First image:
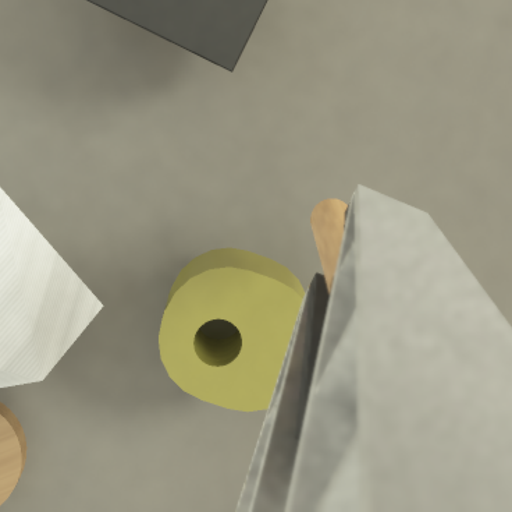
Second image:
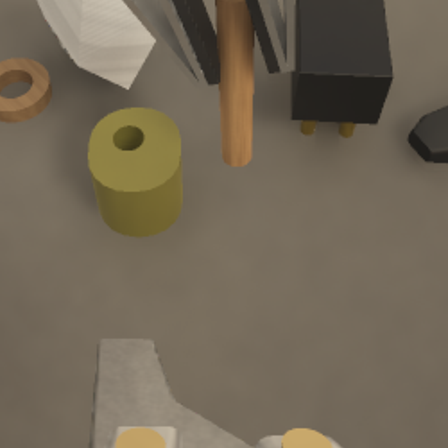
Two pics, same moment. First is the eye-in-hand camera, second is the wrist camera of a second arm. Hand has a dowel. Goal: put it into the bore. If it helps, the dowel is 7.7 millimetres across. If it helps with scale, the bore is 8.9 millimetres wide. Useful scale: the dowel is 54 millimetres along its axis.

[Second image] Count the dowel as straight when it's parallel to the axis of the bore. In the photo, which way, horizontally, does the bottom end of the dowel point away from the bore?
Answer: Right
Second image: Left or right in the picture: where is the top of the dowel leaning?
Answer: Left
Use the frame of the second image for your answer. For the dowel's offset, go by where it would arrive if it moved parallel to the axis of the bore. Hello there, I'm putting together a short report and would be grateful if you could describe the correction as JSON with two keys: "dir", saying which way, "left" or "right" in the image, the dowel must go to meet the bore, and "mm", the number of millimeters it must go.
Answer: {"dir": "left", "mm": 28.8}
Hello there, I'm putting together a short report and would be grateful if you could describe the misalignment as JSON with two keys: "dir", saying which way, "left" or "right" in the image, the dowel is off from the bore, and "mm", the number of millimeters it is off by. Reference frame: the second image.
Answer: {"dir": "right", "mm": 28.8}
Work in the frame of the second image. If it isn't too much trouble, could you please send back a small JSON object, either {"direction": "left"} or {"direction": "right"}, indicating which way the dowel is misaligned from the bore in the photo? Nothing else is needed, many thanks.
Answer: {"direction": "right"}
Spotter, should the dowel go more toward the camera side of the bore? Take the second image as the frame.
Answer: No
